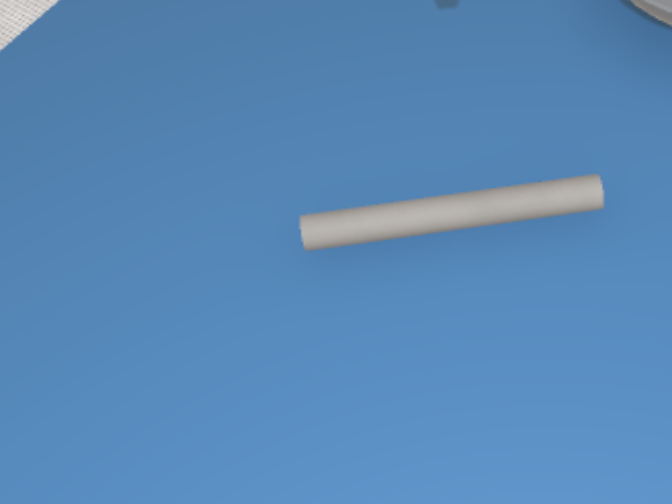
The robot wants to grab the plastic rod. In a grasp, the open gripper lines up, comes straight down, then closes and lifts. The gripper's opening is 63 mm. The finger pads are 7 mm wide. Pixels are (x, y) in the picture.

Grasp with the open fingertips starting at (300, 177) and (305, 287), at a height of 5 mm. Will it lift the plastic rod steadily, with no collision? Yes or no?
Yes
